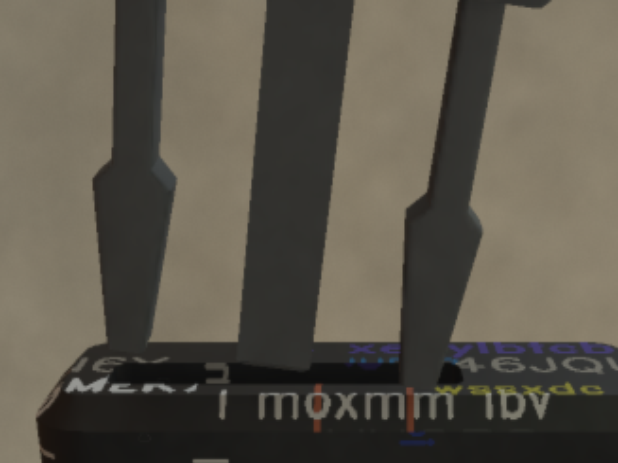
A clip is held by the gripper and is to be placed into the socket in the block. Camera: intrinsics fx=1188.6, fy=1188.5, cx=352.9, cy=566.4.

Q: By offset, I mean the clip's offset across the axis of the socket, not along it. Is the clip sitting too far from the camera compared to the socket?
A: No
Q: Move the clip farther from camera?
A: Yes
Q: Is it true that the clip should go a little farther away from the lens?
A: Yes
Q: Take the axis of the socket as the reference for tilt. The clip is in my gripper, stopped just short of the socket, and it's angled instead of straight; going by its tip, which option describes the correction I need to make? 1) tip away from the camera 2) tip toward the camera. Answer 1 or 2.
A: 2
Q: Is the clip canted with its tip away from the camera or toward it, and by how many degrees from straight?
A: Tip away from the camera, 6°
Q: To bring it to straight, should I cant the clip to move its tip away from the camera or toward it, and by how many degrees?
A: Tip toward the camera, 6°
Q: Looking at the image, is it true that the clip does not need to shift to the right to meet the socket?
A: No
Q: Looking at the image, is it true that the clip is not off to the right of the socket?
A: Yes
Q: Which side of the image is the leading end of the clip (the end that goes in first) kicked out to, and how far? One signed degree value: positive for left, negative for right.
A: 7°
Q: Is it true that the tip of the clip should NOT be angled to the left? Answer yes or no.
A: yes
